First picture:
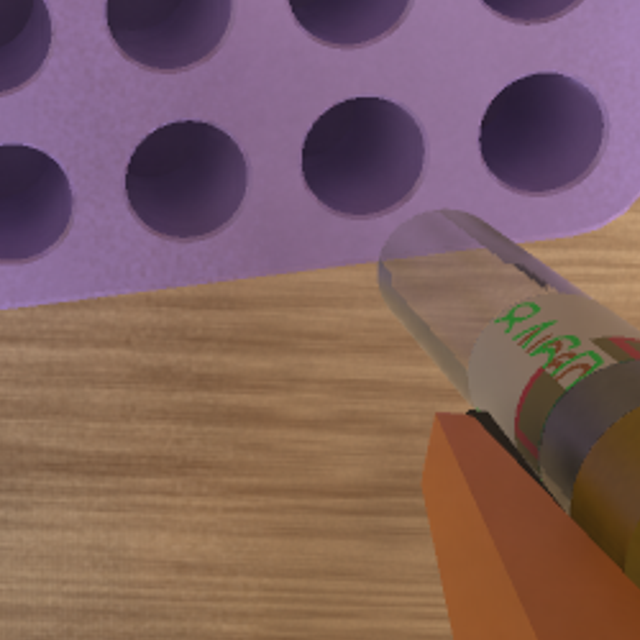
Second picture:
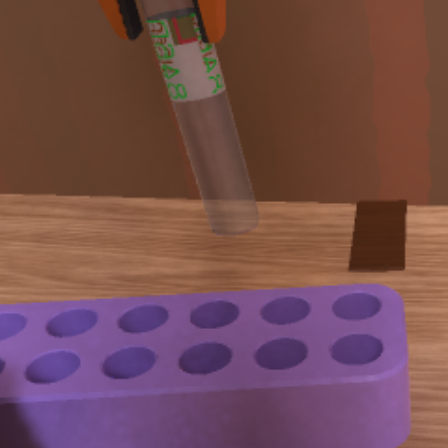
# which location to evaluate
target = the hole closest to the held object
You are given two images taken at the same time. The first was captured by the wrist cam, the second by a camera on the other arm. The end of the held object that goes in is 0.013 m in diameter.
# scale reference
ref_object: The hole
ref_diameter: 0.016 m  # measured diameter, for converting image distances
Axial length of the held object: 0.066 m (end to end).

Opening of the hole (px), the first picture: [364, 157]
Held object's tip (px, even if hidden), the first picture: [441, 270]
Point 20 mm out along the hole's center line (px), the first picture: [419, 203]
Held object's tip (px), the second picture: [236, 226]
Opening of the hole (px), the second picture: [281, 352]
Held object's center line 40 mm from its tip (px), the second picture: [187, 56]
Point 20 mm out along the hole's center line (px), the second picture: [269, 295]
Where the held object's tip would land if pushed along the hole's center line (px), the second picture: [263, 352]
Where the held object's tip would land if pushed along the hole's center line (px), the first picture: [323, 160]
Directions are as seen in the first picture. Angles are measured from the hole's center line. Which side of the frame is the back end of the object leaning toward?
Left
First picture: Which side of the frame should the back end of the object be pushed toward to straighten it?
Right
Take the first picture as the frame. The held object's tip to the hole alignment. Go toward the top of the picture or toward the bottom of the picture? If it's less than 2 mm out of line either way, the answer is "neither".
neither
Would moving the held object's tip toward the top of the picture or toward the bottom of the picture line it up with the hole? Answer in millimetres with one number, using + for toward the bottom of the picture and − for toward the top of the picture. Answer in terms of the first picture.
-0.5
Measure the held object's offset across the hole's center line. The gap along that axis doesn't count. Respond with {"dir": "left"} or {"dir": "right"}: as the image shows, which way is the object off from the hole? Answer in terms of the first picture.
{"dir": "left"}
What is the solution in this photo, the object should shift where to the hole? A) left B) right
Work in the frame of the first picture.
B
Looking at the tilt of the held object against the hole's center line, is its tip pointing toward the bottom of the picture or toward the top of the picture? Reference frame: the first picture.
Down
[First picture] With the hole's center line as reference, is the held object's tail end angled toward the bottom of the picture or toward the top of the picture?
Up
